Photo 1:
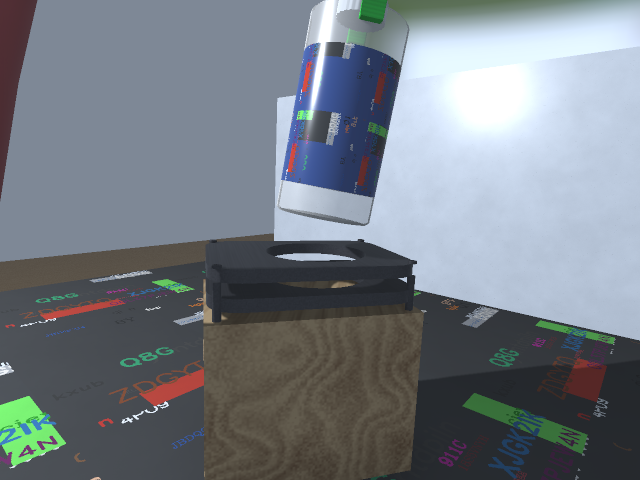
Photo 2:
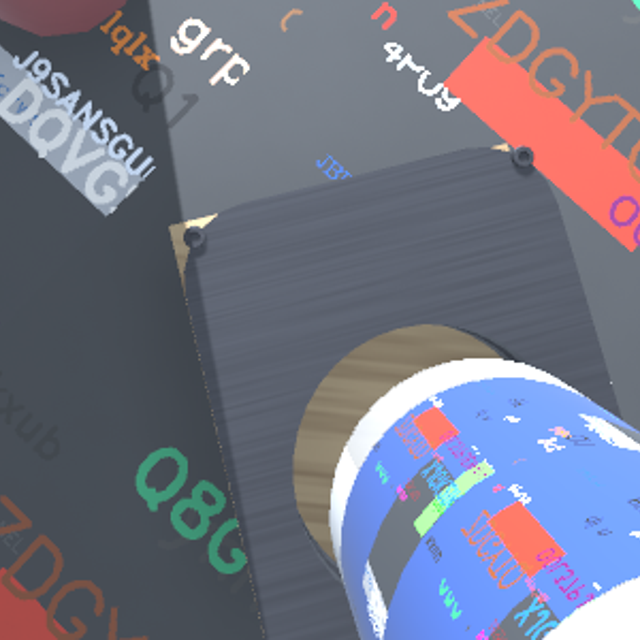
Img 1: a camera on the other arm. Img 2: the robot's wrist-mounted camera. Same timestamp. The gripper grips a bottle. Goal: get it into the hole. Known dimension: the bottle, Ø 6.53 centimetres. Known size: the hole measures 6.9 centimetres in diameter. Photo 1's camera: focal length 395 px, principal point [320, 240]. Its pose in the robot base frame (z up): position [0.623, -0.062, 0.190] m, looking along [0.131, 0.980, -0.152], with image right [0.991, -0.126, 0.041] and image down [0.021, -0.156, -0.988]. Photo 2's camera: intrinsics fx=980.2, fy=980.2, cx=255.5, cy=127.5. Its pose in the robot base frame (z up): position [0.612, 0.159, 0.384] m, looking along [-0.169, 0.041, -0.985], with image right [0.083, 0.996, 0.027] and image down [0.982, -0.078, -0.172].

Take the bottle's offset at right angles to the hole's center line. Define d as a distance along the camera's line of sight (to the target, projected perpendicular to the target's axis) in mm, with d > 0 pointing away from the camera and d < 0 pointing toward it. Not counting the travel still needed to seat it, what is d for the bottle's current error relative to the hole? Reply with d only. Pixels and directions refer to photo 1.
4.3
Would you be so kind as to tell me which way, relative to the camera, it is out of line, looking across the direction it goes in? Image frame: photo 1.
Away from the camera
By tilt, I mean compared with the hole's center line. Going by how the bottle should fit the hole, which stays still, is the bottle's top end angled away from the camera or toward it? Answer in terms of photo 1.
The top end is angled 2 degrees away from the camera.
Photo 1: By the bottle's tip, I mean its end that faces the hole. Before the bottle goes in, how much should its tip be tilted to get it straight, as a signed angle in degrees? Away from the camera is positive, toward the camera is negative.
+2°
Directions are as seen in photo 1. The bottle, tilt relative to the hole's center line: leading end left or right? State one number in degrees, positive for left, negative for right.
+9
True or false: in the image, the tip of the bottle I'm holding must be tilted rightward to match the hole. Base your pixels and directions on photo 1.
True
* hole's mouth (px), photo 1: [315, 251]
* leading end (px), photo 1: [322, 216]
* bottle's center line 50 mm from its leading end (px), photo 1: [336, 144]
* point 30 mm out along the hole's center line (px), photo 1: [317, 208]
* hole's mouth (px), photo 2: [436, 471]
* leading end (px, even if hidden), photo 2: [479, 508]
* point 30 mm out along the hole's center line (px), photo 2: [466, 495]
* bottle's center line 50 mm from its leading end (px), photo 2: [562, 620]
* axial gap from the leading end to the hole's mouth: 24.0 mm
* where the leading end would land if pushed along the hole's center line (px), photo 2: [454, 487]
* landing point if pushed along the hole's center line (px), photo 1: [321, 250]
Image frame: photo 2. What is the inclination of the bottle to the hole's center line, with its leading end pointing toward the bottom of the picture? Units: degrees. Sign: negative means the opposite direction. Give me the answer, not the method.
-9
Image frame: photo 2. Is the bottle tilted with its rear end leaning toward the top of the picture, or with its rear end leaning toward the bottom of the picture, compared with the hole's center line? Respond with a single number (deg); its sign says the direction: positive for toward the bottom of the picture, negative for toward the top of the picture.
+9
